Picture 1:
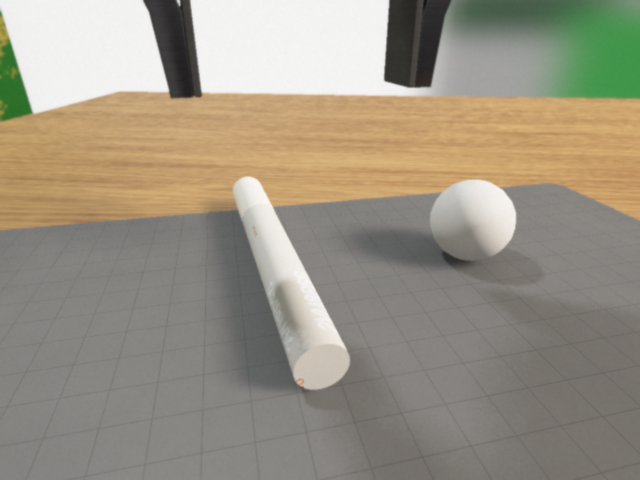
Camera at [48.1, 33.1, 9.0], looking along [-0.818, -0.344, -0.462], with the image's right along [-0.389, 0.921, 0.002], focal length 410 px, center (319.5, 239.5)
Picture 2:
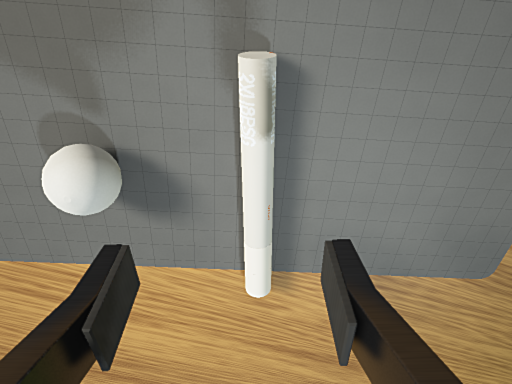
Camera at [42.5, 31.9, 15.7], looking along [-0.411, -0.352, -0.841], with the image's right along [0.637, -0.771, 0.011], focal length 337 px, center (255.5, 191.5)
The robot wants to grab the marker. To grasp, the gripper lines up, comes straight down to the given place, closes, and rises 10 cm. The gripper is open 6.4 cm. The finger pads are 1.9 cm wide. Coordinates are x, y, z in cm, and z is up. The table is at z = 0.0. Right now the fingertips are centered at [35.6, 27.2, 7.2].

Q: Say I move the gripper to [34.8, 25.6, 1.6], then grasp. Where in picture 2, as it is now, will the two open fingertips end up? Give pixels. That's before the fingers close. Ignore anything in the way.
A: [189, 208] and [315, 205]

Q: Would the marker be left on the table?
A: Yes.

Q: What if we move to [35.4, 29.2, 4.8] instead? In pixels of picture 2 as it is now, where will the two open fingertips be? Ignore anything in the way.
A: [104, 198] and [270, 194]

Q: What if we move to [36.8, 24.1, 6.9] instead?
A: [228, 277] and [401, 273]

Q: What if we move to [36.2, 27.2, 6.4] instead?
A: [150, 238] and [330, 234]

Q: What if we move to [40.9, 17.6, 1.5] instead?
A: [382, 211] and [505, 208]

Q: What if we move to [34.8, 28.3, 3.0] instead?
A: [132, 195] and [276, 192]

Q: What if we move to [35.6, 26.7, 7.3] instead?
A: [149, 274] and [334, 270]

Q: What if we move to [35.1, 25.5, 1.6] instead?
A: [193, 205] and [319, 202]

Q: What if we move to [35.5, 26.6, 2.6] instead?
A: [175, 199] and [313, 196]
